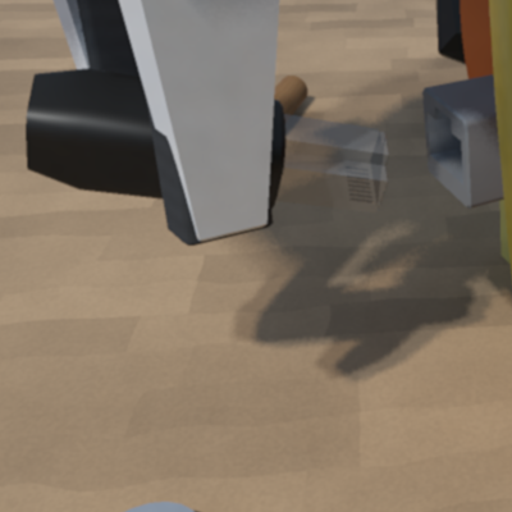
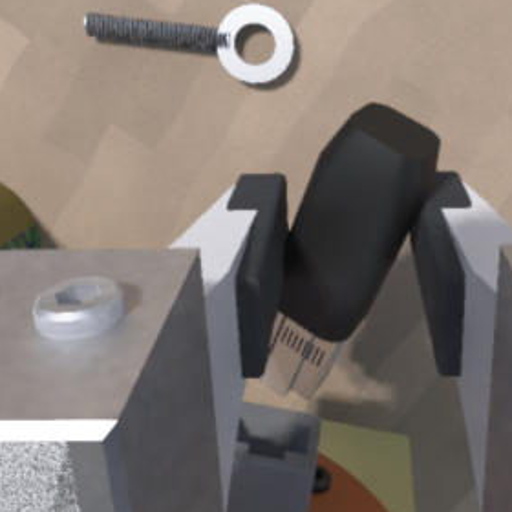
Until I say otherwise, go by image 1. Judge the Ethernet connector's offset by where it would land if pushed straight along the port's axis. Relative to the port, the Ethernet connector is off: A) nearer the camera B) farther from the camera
B

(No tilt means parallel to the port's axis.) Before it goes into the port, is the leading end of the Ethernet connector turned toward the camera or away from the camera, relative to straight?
toward

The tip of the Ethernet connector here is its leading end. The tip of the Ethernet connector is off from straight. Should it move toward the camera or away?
away

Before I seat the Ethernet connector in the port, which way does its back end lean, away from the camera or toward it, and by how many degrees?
Away from the camera, by 1.8 degrees.

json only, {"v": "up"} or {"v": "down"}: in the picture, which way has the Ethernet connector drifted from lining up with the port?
{"v": "down"}

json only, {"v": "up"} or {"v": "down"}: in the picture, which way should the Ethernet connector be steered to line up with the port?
{"v": "up"}

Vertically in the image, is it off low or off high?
Low

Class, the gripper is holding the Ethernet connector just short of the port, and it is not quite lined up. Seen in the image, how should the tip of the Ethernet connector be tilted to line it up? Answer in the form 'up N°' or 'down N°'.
up 20.5°

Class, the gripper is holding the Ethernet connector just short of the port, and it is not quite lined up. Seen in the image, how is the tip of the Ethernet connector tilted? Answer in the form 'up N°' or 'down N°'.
down 20.5°
